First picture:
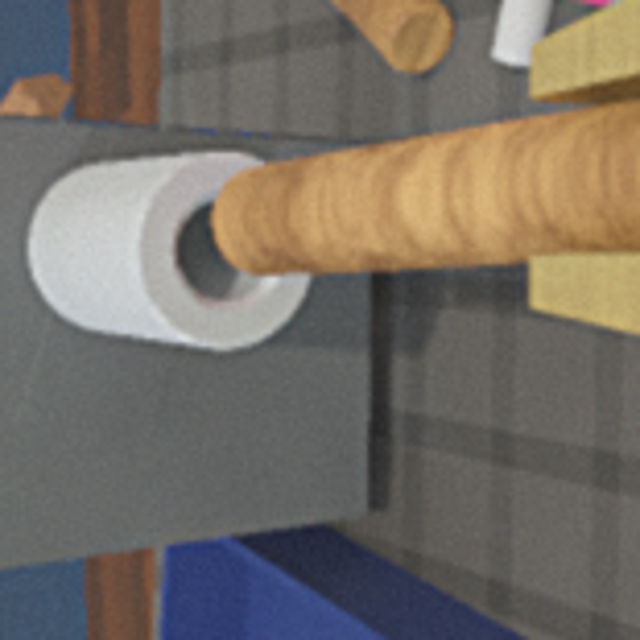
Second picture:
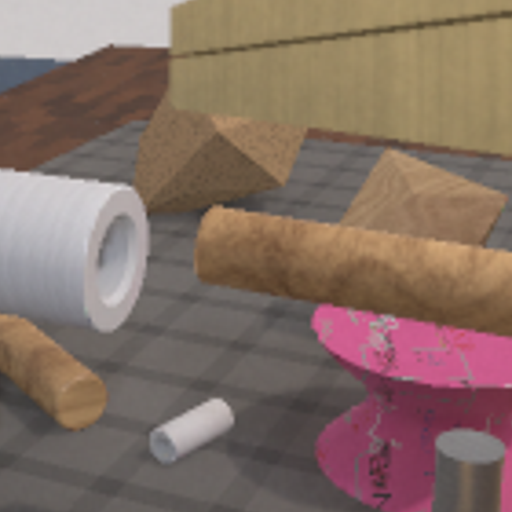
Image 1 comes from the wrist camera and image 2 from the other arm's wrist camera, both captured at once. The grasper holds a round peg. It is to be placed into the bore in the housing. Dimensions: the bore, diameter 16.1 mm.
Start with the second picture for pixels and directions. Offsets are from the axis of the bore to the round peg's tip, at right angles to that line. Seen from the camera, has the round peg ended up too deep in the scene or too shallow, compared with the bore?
Too deep

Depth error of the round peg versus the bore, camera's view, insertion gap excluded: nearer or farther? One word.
farther

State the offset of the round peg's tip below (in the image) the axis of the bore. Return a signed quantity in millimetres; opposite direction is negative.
-6

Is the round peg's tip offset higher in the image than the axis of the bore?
yes

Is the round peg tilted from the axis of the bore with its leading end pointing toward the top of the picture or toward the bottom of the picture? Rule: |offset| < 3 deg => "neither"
neither

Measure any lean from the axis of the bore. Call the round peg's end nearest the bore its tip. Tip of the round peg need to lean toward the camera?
No

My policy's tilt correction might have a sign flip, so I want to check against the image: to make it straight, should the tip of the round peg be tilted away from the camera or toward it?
The tip should be tilted away from the camera.
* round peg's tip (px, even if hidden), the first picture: (259,221)
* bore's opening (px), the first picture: (230,250)
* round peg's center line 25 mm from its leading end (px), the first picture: (362,210)
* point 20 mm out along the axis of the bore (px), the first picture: (296,252)
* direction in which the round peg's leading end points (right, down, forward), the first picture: [-0.67, 0.03, 0.74]
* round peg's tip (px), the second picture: (205,244)
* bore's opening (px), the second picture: (118,259)
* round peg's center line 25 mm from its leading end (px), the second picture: (328,264)
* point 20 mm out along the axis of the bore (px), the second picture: (209,274)
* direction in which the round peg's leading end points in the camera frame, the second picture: [-0.93, -0.13, 0.34]
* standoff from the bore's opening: 17 mm
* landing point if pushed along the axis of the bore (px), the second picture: (126,232)
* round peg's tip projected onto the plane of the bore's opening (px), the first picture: (203,222)
